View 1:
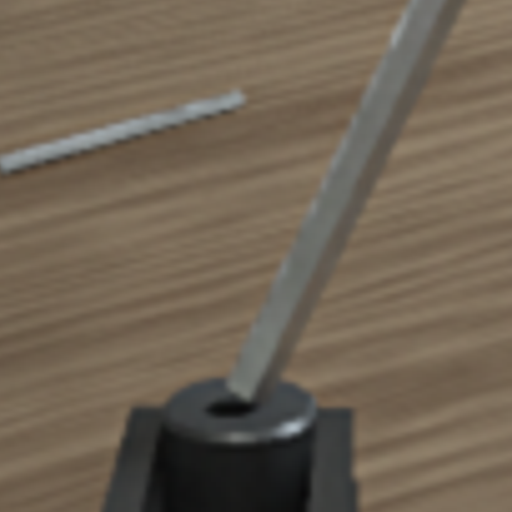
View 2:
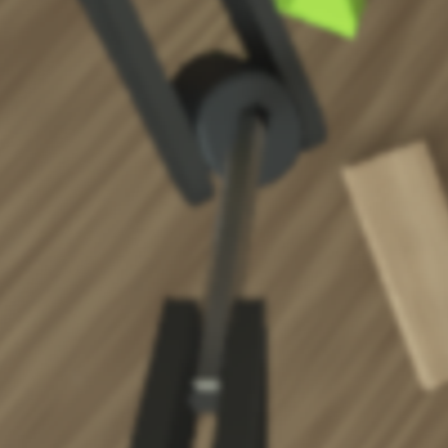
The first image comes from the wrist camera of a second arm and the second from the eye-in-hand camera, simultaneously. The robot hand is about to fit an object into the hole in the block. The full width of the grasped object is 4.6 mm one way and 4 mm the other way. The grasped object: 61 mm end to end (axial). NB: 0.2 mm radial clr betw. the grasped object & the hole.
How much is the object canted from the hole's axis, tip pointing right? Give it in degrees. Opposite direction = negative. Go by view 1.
-26
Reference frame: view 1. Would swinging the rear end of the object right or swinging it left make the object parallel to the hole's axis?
Left
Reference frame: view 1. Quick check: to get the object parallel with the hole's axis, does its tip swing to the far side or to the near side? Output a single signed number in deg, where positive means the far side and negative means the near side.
1
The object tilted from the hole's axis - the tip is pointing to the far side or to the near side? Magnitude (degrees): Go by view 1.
Near side, 1°
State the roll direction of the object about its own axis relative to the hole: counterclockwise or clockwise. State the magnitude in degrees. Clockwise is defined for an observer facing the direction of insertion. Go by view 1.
Unclear from this view: probably between 35° clockwise and 2° clockwise. I'd look again from closer, or from another side.
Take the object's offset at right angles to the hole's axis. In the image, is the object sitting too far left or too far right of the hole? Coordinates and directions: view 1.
Right
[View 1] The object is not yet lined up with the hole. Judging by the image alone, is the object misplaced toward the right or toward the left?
Toward the right
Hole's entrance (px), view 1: (230, 408)
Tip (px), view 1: (245, 395)
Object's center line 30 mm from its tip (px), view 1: (387, 103)
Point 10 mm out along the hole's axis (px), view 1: (228, 304)
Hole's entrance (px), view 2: (253, 120)
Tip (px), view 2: (248, 128)
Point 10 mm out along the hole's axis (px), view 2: (279, 137)
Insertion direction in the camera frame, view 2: [-0.39, -0.22, 0.89]
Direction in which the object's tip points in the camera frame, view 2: [0.00, -0.44, 0.90]
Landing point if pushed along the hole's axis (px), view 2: (245, 125)
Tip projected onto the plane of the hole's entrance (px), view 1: (245, 408)
